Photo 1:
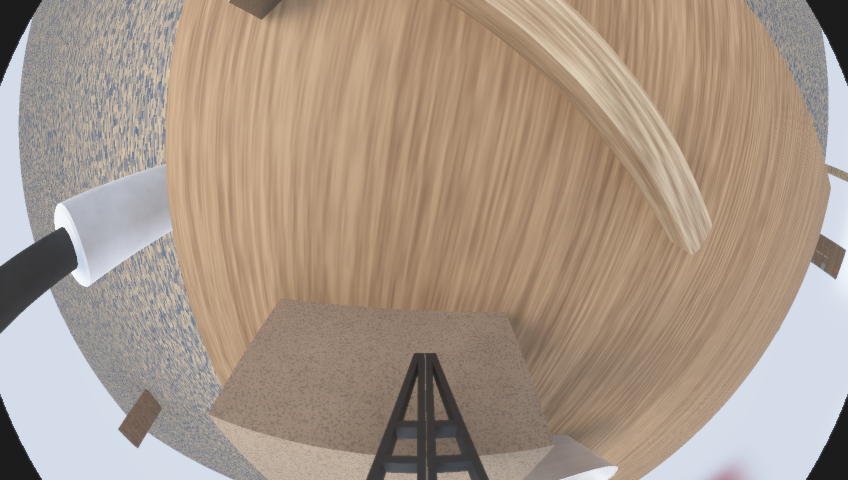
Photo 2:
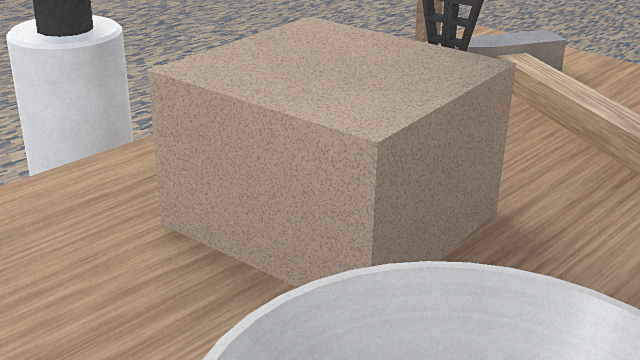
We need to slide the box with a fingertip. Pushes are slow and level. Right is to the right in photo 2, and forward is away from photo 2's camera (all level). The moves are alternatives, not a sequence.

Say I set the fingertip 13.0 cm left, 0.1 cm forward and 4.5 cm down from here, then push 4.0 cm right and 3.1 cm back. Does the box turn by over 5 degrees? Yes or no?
No

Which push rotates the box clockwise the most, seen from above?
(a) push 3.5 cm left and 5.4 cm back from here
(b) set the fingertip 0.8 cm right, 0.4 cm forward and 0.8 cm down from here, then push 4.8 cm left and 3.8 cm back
(a)

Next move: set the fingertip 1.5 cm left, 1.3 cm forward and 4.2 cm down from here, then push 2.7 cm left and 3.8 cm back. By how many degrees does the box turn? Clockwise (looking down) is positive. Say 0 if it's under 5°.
0
